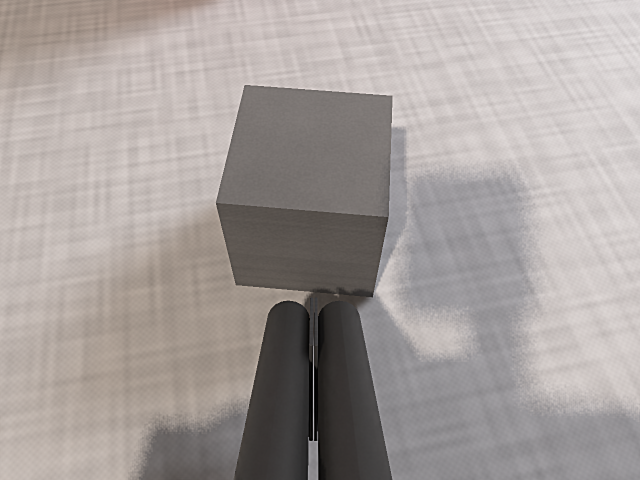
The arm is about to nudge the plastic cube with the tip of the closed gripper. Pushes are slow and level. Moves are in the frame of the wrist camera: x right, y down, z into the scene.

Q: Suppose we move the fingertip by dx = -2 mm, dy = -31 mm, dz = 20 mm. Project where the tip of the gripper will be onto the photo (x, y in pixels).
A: (307, 210)

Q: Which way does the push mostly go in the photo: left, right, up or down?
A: up

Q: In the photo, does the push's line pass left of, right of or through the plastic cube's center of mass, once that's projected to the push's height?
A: Through it

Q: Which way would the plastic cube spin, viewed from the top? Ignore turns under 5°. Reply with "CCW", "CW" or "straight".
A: straight

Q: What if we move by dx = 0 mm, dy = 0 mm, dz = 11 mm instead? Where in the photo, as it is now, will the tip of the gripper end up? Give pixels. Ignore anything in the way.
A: (313, 331)

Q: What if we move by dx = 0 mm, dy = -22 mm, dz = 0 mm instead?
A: (313, 246)

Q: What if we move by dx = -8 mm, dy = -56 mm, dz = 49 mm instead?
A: (289, 137)
